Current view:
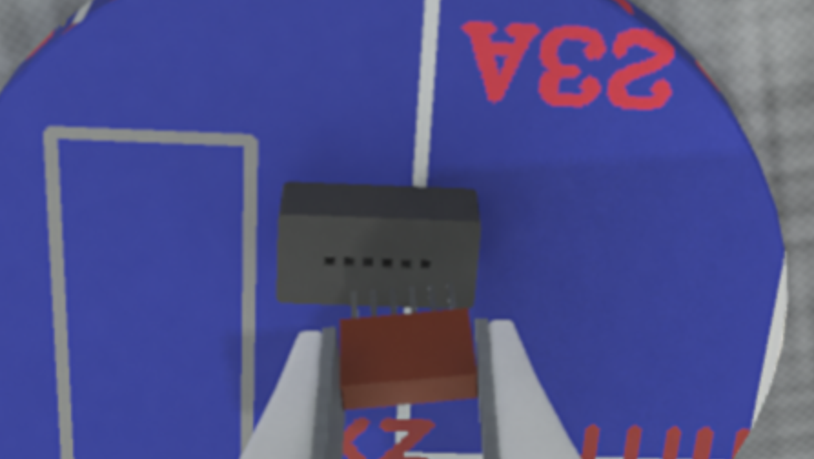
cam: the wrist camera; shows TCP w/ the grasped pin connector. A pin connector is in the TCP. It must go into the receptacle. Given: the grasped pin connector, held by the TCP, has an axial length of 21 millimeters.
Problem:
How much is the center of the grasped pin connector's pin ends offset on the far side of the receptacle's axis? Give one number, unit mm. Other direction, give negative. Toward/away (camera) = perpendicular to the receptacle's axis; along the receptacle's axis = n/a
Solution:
2.2

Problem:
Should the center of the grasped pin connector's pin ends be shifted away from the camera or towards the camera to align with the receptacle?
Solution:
Towards

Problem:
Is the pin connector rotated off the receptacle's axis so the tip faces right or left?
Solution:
Left

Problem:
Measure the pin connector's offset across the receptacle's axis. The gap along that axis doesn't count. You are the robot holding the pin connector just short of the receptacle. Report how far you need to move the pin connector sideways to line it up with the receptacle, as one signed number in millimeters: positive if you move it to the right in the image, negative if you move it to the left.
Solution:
-3.2 mm

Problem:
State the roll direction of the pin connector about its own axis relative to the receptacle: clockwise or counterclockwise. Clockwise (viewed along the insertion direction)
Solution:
Counterclockwise

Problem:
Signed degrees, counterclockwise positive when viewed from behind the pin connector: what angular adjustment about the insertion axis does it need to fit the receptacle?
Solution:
-7

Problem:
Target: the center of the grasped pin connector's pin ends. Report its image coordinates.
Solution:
(402, 289)

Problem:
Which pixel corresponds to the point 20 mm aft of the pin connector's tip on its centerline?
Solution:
(409, 390)

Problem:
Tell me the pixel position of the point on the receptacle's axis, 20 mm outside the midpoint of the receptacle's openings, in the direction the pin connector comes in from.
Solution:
(376, 360)

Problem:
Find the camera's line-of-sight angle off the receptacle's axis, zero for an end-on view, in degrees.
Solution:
35°

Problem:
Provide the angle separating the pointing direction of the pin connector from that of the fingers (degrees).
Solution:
3°

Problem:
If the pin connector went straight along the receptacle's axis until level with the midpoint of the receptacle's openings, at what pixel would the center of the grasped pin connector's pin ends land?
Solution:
(402, 276)
